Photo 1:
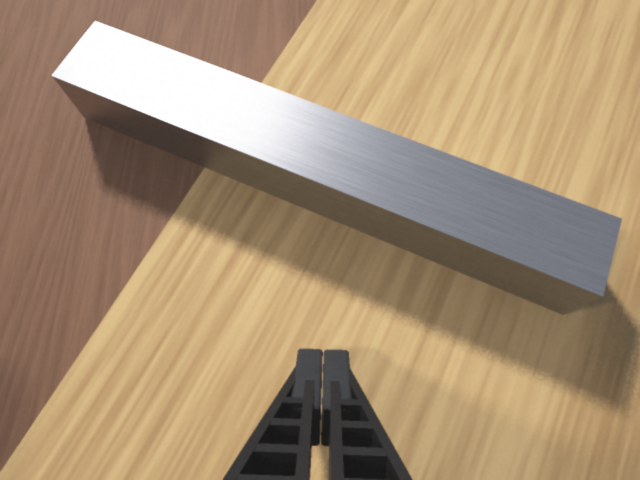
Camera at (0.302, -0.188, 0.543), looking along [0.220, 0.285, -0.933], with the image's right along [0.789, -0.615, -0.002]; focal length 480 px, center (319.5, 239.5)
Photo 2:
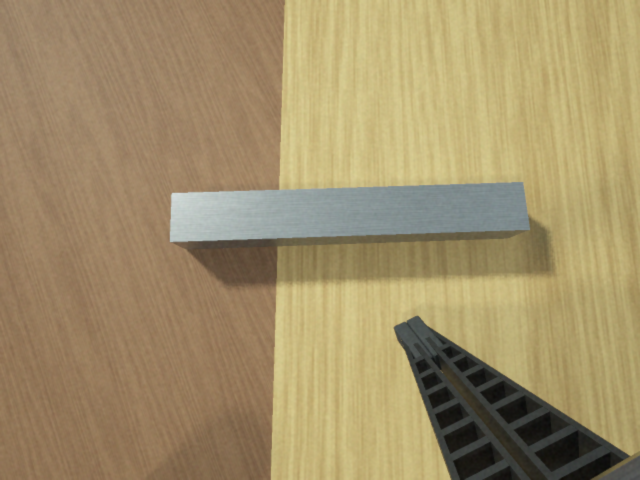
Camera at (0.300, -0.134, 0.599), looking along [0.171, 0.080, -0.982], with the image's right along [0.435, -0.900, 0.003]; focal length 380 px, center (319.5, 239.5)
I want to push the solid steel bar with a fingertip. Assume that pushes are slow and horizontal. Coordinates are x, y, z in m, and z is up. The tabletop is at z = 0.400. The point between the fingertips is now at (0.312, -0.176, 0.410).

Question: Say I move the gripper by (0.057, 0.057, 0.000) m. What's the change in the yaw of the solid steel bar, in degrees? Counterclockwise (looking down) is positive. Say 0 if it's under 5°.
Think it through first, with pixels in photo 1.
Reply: The push goes from (322, 365) to (351, 116).
In photo 1, it goes mostly up.
The center of mass is at (319, 161).
The push's line passes right of the center of mass.
Pushing up, right of the center of mass, turns it counterclockwise.
Answer: 24
